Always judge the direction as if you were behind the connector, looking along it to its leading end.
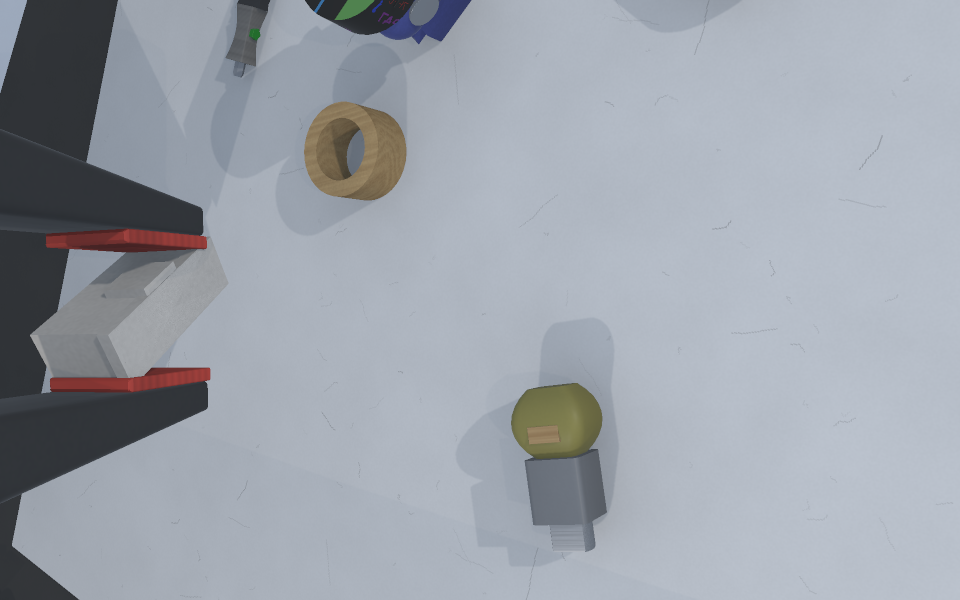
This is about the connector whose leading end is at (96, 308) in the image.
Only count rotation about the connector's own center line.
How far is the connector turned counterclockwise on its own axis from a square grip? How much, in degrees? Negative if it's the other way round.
+32
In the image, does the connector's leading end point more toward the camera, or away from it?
Away
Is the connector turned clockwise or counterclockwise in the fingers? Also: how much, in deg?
Counterclockwise, 32°
